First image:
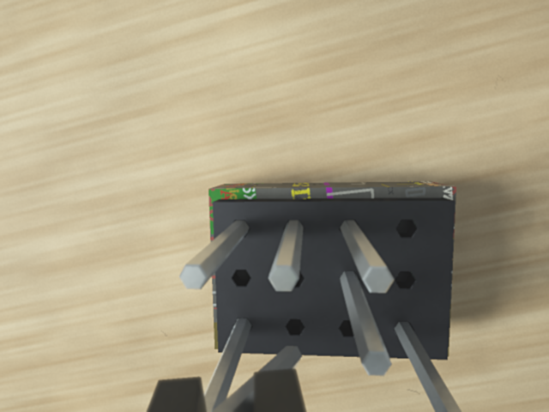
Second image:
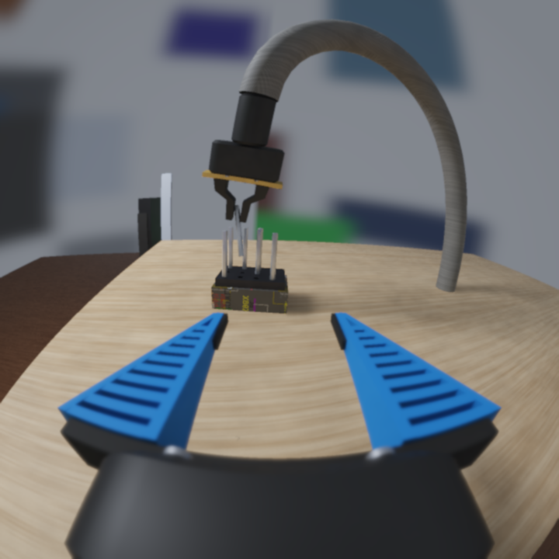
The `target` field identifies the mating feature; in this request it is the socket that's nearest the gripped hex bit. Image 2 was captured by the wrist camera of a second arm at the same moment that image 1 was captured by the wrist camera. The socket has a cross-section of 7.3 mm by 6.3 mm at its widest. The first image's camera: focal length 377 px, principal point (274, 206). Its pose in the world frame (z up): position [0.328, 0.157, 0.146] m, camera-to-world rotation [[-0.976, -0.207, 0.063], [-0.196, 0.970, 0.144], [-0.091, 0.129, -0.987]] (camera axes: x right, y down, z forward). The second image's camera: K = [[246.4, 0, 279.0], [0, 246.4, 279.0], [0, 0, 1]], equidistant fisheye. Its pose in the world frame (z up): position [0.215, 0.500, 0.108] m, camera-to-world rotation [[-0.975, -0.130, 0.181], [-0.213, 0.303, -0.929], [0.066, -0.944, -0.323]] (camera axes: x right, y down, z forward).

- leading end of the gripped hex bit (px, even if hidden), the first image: (292, 355)
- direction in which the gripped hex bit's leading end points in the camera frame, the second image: [0.10, 0.99, 0.04]
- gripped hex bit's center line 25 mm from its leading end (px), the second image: (239, 236)

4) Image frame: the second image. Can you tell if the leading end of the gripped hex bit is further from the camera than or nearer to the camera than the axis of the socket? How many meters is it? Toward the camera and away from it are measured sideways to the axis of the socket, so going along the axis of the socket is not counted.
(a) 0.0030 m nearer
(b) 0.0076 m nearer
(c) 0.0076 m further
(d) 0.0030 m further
d

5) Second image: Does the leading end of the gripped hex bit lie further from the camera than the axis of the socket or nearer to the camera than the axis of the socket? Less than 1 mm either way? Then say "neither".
further
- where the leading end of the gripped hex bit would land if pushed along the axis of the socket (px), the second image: (240, 276)
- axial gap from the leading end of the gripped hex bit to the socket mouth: 0.0261 m
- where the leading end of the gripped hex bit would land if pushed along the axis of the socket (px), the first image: (295, 320)
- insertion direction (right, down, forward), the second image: [-0.07, 0.94, 0.32]
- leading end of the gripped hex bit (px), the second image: (241, 256)

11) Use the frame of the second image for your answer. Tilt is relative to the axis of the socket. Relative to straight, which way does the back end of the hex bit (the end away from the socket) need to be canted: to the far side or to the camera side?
Camera side

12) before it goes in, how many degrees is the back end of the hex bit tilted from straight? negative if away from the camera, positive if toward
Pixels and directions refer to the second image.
-18°
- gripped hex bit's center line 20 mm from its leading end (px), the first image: (276, 372)

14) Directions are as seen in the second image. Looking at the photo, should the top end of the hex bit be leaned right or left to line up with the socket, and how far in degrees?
Right, 7°
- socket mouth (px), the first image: (295, 327)
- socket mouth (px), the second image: (240, 277)
